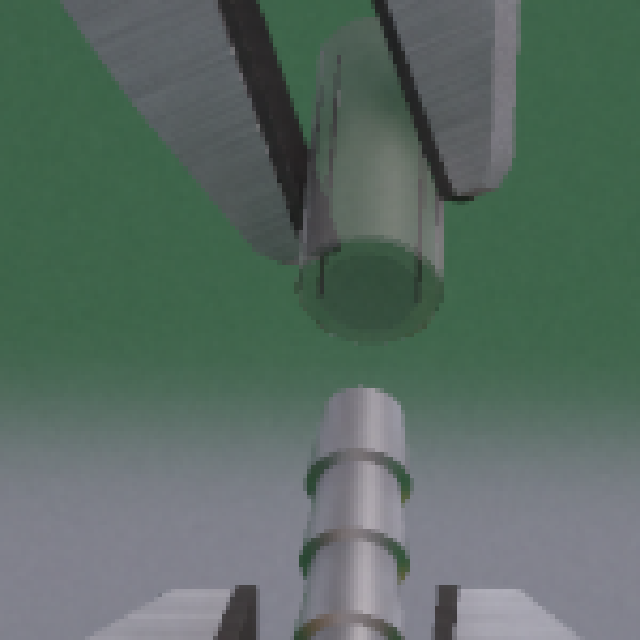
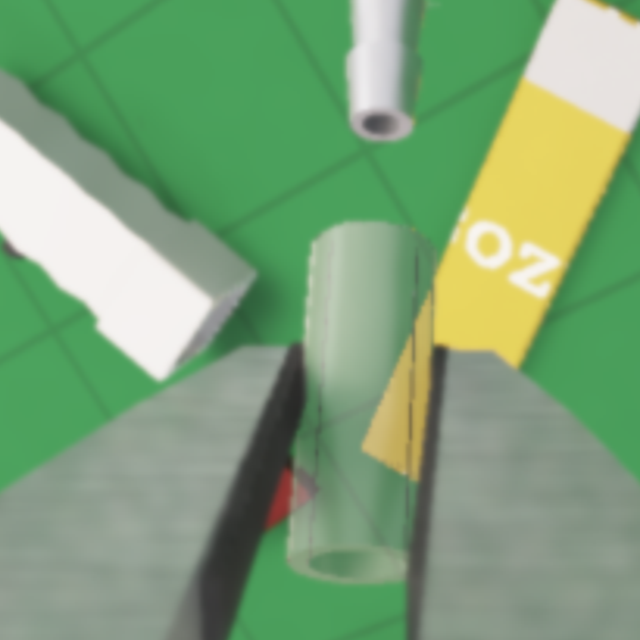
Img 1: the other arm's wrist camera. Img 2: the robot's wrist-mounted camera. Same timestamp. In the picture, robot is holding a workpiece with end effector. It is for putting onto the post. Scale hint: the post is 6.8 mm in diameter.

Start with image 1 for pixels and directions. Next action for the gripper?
It's lined up and straight, so slide it straight on.
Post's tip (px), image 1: [362, 415]
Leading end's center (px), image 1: [369, 293]
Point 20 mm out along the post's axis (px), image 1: [373, 221]
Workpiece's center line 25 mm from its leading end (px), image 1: [381, 81]
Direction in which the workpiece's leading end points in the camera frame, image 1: [0.01, 0.72, -0.69]
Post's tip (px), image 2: [381, 124]
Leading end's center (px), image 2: [374, 249]
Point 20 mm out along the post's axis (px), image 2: [369, 336]
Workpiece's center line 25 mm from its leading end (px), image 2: [358, 547]
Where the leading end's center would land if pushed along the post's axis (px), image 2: [381, 124]
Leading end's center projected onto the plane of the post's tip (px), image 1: [362, 415]
